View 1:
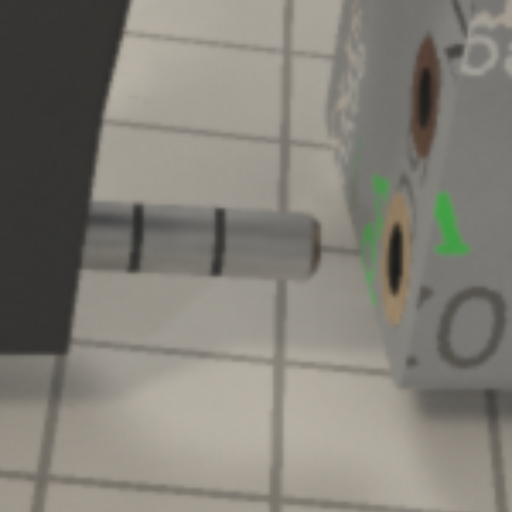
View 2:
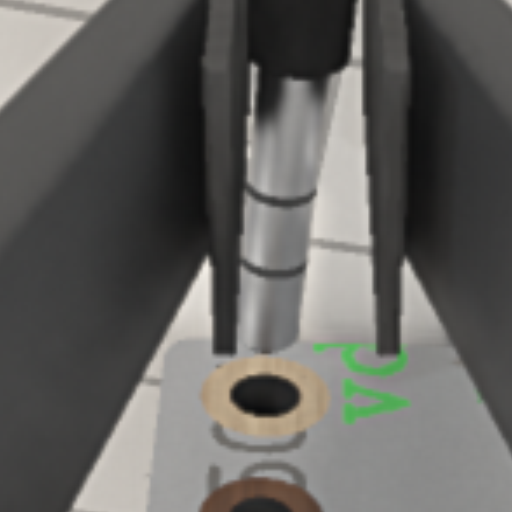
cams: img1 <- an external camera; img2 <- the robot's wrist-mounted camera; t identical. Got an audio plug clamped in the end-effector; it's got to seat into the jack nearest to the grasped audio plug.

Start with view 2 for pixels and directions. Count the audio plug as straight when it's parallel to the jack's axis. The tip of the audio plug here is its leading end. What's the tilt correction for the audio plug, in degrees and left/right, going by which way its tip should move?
3.2° right
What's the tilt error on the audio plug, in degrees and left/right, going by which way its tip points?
3.2° left
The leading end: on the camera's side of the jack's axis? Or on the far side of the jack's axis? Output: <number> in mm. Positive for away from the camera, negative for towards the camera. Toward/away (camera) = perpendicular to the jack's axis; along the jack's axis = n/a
-1.3
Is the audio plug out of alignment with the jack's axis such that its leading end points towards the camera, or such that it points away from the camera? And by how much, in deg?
0.6° towards
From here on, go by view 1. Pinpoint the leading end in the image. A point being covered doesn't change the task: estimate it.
[318, 247]
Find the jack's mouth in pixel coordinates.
[395, 259]
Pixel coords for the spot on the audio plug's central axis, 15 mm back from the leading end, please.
[156, 238]
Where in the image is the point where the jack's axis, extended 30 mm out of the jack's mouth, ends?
[75, 249]
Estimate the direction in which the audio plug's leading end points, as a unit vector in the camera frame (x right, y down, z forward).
[0.97, 0.08, 0.21]
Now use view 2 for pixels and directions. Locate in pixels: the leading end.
[263, 339]
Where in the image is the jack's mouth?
[265, 395]
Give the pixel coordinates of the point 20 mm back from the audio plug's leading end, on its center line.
[284, 154]
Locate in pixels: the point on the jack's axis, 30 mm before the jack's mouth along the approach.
[277, 125]
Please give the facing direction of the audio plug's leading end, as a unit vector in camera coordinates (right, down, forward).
[-0.10, 0.92, 0.38]
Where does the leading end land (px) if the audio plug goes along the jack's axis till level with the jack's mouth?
[261, 403]
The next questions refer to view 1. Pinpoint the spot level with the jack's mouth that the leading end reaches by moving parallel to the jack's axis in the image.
[398, 250]
